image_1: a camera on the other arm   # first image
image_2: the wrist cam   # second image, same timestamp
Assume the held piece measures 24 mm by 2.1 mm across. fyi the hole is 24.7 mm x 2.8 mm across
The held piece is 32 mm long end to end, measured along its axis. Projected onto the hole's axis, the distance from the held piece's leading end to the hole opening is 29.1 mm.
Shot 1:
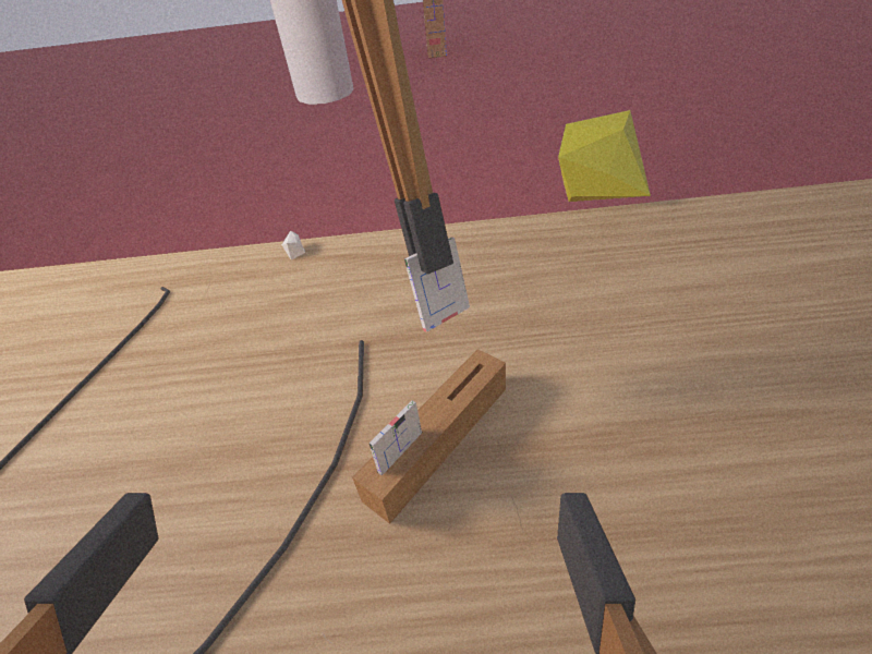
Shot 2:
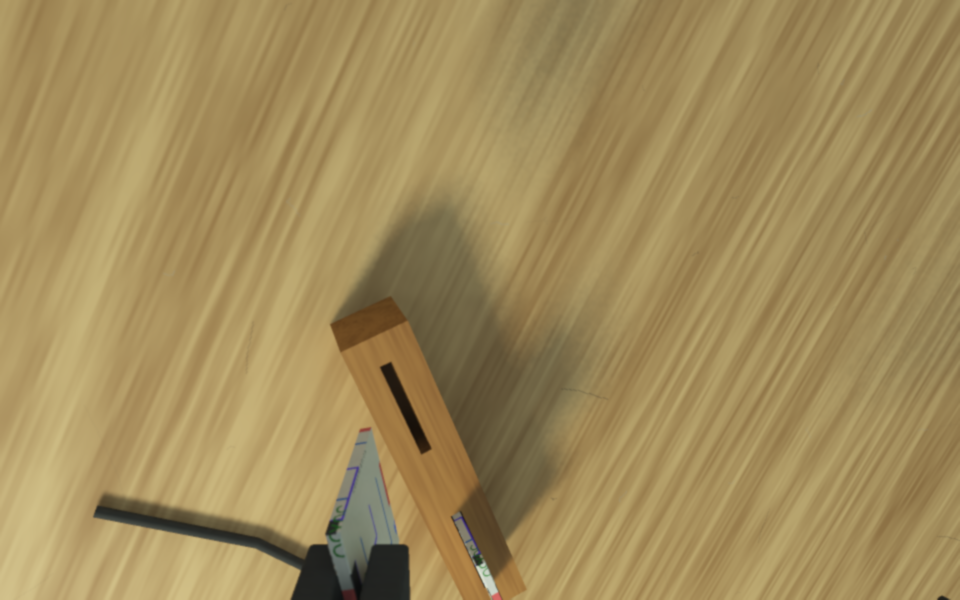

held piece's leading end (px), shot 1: (447, 319)
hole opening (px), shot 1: (466, 381)
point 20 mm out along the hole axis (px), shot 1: (463, 350)
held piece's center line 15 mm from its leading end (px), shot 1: (439, 287)
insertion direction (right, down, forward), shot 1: [0.09, 0.73, 0.68]
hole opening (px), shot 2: (406, 409)
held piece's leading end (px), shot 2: (380, 485)
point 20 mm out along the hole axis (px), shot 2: (428, 451)
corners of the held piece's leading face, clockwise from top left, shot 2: (360, 428), (371, 426), (399, 539), (388, 541)
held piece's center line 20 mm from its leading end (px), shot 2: (364, 552)
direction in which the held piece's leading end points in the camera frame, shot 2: [0.00, -0.29, 0.96]
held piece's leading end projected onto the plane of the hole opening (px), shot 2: (356, 416)
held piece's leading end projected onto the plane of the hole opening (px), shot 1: (452, 366)
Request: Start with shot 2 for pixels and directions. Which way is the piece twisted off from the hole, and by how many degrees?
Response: Clockwise, 10.7°
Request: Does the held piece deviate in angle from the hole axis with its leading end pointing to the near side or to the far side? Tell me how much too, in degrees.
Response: far side, 6.6°
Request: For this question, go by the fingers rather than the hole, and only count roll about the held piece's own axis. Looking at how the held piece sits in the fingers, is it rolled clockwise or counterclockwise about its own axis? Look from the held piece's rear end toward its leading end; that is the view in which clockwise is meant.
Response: counterclockwise
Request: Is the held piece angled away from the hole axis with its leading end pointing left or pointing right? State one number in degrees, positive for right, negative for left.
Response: 16.2
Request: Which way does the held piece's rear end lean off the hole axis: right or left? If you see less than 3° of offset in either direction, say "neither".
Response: left
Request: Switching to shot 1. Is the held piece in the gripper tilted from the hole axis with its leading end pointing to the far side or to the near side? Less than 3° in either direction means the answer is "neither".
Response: near side
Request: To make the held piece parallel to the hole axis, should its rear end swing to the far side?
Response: no
